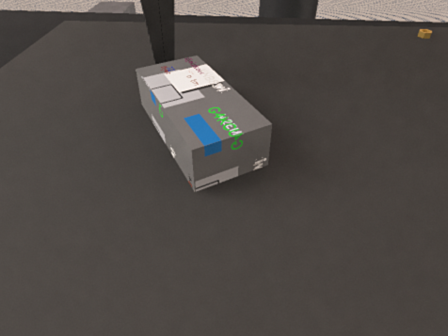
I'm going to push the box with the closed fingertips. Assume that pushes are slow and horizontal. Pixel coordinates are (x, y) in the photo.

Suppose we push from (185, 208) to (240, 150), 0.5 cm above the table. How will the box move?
It slides, and turns counterclockwise by about 20° (seen from above).
